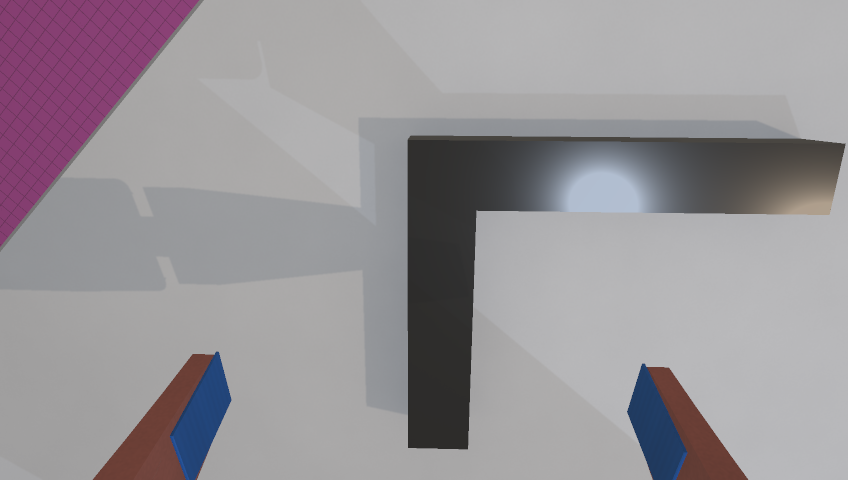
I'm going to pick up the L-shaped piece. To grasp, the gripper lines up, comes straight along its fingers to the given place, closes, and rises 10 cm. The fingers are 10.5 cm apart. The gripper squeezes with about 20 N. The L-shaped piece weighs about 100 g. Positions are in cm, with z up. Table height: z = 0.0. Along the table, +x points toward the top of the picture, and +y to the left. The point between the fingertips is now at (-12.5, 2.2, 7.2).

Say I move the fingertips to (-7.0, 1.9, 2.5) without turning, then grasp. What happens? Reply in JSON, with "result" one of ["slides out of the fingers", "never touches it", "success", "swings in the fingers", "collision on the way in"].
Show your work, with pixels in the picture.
Open fingertips: (277, 146) and (609, 152)
Their height above the table: 2.5 cm
Way in: clear.
Between the pads: nothing. They close 0.2 cm short of it.
Answer: {"result": "never touches it"}

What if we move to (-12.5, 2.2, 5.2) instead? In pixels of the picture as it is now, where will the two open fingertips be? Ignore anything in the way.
(255, 340) and (610, 350)
